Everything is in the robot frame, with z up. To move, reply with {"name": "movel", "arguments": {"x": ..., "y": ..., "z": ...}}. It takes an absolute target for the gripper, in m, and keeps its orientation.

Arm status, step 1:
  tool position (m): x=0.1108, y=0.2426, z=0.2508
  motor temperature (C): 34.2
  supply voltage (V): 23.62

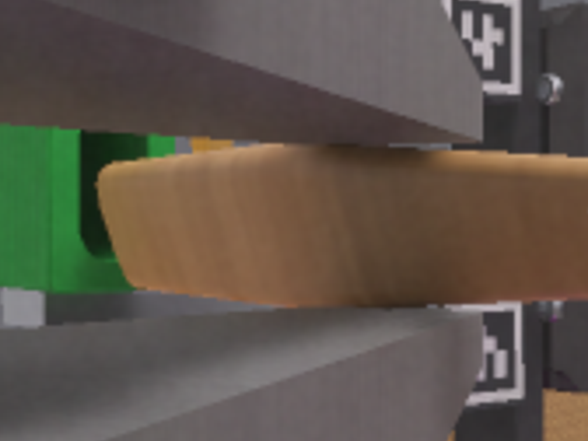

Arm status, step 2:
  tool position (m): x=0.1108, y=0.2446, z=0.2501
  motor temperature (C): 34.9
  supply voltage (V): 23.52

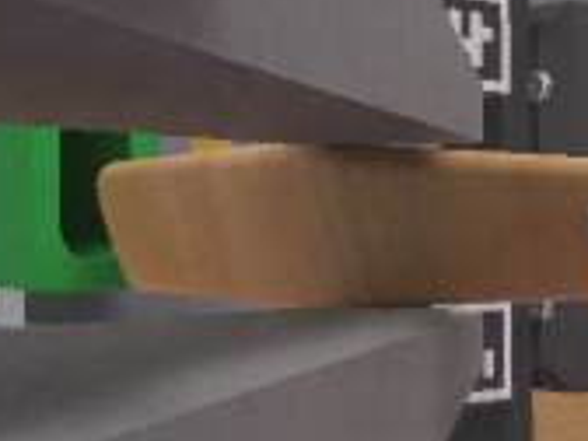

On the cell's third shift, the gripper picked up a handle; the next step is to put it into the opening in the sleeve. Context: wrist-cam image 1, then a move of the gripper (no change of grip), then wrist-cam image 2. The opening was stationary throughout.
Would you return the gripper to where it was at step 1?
{"name": "movel", "arguments": {"x": 0.1108, "y": 0.2426, "z": 0.2508}}

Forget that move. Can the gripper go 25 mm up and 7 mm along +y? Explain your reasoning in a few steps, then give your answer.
Now at x=0.1108, y=0.2446, z=0.2501
Move by x=0.0000, y=0.0070, z=0.0250
x: 0.1108 + 0.0000 = 0.1108
y: 0.2446 + 0.0070 = 0.2516
z: 0.2501 + 0.0250 = 0.2751
=> {"name": "movel", "arguments": {"x": 0.1108, "y": 0.2516, "z": 0.2751}}
